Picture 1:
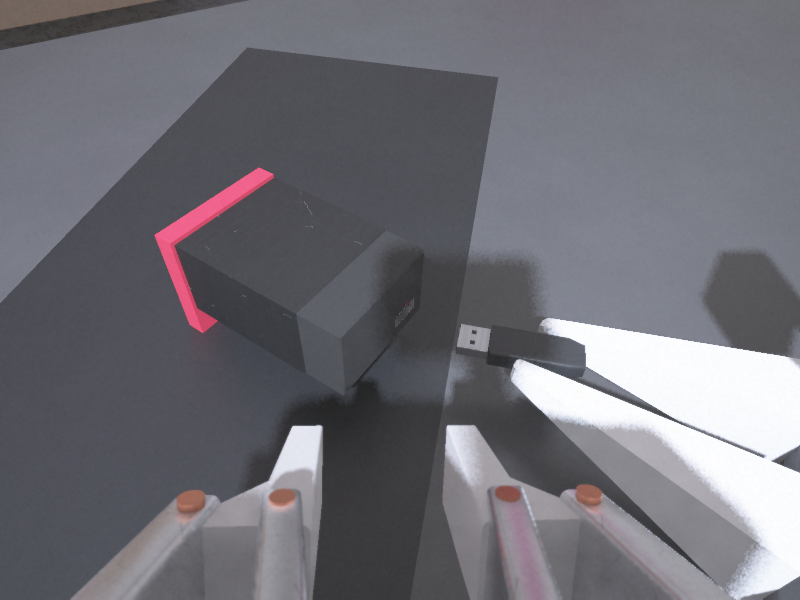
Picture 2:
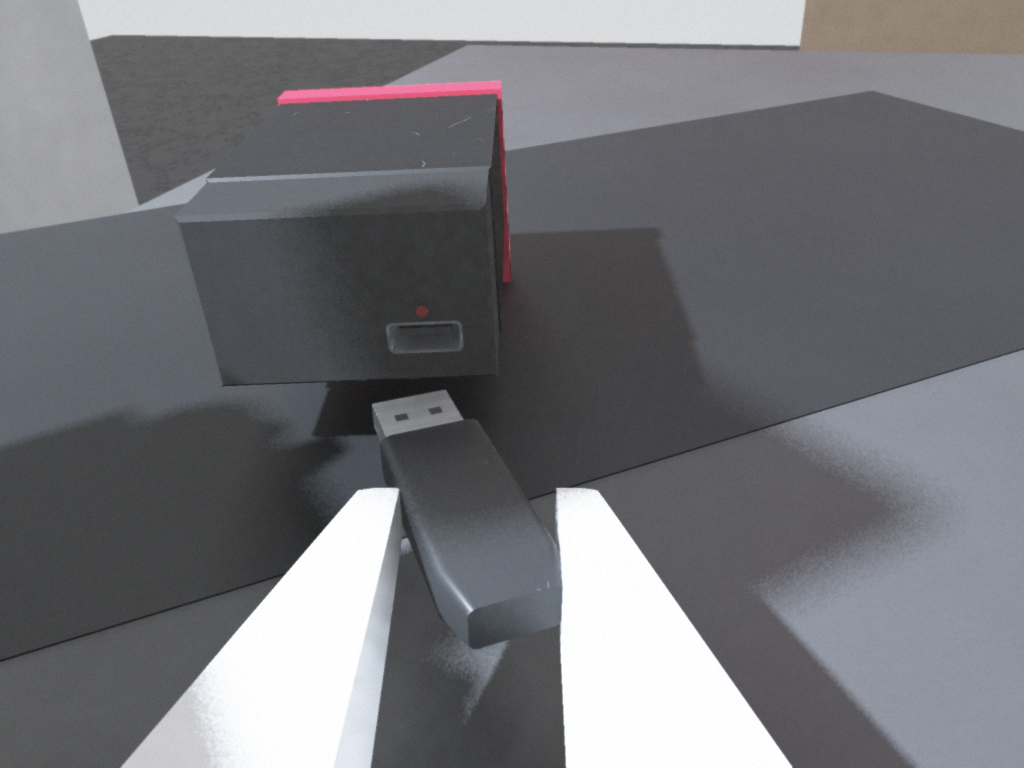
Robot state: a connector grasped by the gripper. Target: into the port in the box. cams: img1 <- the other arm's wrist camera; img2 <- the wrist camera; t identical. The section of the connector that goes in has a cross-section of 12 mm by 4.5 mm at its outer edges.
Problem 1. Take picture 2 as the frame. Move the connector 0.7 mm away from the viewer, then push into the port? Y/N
No. Tilt the connector's back end 20° to the left and 7° away from the viewer, pivoting on its tip. Turn it 3° anticlockwise, as seen from its back end. Then make that move, and guide it straight in.

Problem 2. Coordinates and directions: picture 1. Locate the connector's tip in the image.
(457, 338)

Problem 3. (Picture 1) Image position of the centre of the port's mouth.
(405, 312)

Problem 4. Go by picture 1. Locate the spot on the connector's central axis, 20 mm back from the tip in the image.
(510, 347)

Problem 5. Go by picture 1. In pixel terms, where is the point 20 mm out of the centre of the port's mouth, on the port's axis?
(447, 334)

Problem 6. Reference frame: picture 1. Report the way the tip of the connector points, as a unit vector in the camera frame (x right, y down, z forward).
[-0.98, -0.17, 0.14]

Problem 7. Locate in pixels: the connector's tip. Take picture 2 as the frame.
(410, 408)

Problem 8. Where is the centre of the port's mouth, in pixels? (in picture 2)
(425, 337)

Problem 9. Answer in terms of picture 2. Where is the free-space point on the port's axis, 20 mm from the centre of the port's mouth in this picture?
(413, 396)

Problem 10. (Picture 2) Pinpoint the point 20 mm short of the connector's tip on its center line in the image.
(446, 479)

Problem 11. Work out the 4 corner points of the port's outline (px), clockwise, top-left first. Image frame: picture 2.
(388, 325), (458, 323), (460, 348), (392, 351)

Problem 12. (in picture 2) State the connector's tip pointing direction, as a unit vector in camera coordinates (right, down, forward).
[-0.36, -0.46, 0.81]

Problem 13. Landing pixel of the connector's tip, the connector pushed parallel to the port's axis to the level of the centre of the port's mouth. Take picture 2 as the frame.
(424, 333)

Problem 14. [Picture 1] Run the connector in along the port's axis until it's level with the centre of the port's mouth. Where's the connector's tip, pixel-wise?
(405, 311)

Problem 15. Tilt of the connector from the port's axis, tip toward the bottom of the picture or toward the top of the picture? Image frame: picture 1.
down

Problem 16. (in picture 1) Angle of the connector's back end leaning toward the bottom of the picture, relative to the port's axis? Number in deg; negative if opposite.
-17

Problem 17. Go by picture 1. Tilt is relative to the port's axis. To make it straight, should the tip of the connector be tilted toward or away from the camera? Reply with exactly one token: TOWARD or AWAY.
AWAY

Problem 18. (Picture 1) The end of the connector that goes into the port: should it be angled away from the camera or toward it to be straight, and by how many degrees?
Away from the camera, 12°

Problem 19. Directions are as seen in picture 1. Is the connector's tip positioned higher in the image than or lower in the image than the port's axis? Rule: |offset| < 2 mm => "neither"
neither
